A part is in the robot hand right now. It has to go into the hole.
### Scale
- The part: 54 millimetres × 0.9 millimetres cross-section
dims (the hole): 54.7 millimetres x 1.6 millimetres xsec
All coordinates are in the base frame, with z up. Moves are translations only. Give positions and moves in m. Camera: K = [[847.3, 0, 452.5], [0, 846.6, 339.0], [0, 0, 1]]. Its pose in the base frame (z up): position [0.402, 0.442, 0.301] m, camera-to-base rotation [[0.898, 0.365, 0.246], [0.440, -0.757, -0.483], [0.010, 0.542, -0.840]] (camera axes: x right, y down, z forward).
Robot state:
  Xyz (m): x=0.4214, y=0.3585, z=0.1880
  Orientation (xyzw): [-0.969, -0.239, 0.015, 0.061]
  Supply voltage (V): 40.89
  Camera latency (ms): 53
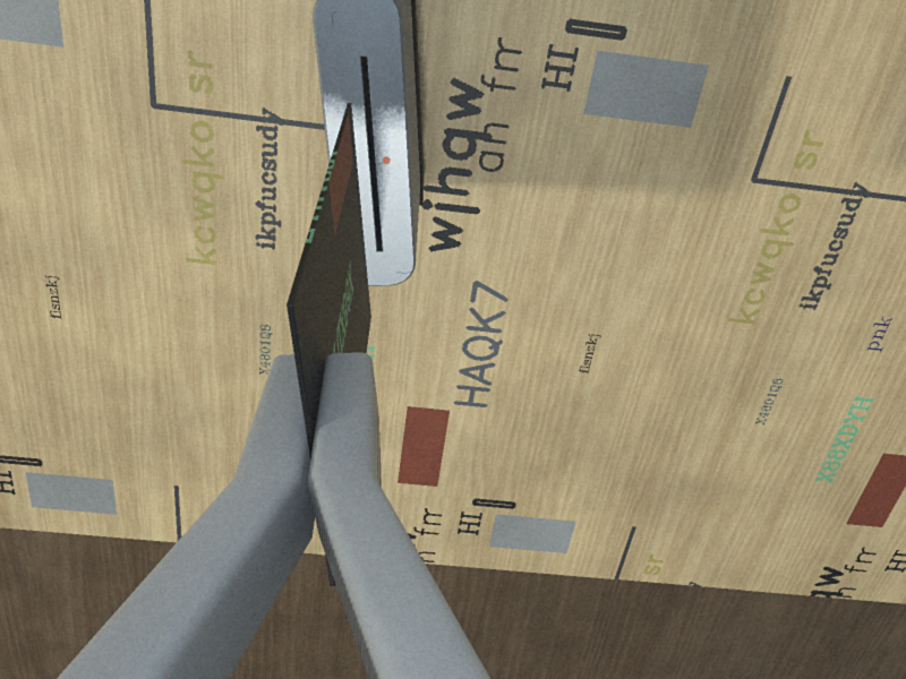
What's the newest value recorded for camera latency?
53 ms
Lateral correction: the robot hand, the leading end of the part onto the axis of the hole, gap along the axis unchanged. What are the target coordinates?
x=0.4216, y=0.3586, z=0.1880
